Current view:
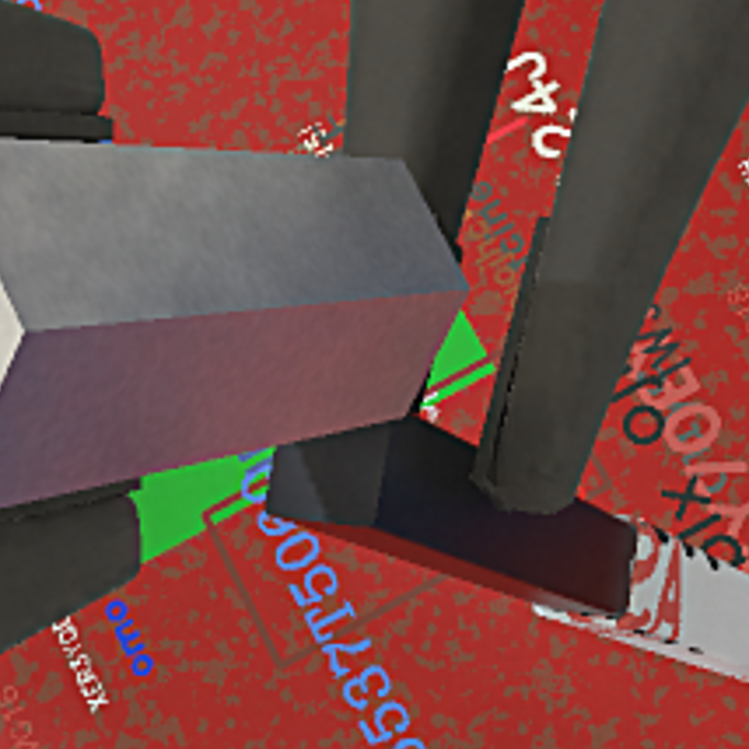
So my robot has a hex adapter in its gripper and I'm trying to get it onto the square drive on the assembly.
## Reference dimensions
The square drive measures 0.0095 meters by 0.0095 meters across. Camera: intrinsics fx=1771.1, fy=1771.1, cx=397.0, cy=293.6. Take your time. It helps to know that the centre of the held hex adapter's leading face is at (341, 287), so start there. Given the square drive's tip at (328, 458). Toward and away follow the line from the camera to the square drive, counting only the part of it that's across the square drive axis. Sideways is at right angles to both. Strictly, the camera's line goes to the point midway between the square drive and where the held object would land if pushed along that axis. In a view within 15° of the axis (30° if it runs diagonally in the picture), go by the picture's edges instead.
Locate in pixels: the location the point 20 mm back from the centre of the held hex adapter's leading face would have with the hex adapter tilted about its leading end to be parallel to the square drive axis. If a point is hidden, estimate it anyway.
(199, 202)

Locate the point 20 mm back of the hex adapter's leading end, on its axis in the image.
(187, 299)

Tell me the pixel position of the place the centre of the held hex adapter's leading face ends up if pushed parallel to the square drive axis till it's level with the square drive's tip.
(361, 299)

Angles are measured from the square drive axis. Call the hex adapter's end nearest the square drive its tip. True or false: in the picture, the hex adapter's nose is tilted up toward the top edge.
True

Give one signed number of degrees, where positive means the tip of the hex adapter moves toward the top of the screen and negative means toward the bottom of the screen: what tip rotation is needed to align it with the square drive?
-17
